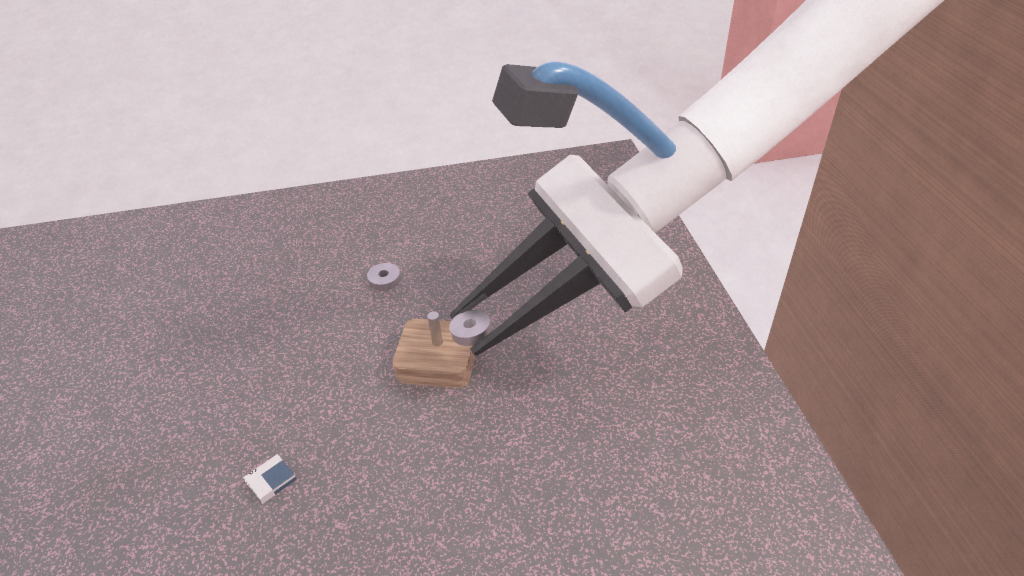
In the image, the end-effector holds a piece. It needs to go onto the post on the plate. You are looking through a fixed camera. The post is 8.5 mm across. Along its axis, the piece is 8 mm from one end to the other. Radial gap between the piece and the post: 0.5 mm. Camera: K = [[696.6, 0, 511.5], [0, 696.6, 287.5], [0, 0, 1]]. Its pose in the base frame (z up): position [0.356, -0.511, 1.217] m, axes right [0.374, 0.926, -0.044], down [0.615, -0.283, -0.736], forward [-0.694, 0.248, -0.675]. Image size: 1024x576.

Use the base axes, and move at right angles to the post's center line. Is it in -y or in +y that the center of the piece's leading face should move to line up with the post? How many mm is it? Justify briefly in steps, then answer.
Move right ≈ -26.3 mm, along [0.22, 0.98, 0.00]
Move away from the camera ≈ 34.4 mm, along [-0.98, 0.22, 0.00]
y: -26.3 × 0.98 + 34.4 × 0.22 = -18.2 mm
Final answer: -y, 18.2 mm
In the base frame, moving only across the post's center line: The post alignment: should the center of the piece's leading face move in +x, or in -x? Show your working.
Move right ≈ -26.3 mm, along [0.22, 0.98, 0.00]
Move away from the camera ≈ 34.4 mm, along [-0.98, 0.22, 0.00]
x: -26.3 × 0.22 + 34.4 × -0.98 = -39.5 mm
Final answer: -x
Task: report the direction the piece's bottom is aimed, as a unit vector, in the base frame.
[0.12, 0.08, -0.99]
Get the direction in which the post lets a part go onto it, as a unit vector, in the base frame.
[0.00, 0.00, -1.00]
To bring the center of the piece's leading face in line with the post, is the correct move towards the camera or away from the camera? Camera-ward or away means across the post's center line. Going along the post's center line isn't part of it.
Away
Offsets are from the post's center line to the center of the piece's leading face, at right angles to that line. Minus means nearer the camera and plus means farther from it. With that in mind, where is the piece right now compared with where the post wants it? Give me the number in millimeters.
-34.4 mm
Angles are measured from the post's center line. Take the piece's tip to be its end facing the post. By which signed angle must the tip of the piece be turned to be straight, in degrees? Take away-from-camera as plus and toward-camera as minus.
+6°
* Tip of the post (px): (432, 315)
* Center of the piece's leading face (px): (471, 332)
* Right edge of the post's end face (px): (438, 314)
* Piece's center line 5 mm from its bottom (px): (470, 326)
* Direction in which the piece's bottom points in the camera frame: [0.17, 0.78, 0.60]
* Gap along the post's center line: 11.3 mm
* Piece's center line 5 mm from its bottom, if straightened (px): (471, 327)
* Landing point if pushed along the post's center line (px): (473, 342)
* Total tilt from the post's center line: 8°
